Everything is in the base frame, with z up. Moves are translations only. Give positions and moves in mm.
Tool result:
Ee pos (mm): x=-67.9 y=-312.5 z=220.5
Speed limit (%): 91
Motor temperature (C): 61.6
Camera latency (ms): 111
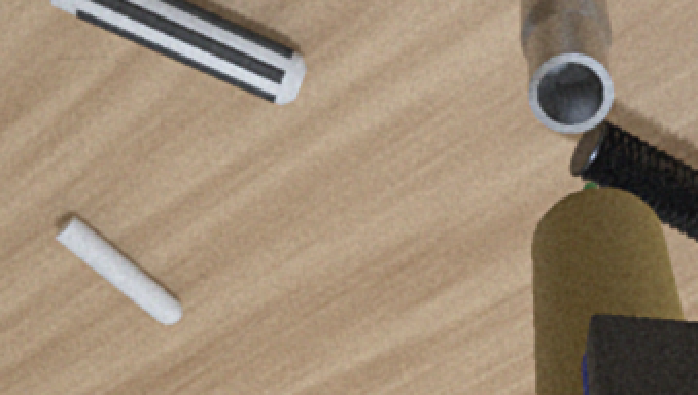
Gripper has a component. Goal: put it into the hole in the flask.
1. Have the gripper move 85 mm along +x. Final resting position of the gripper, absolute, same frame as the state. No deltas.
x=17.1 y=-312.5 z=220.5
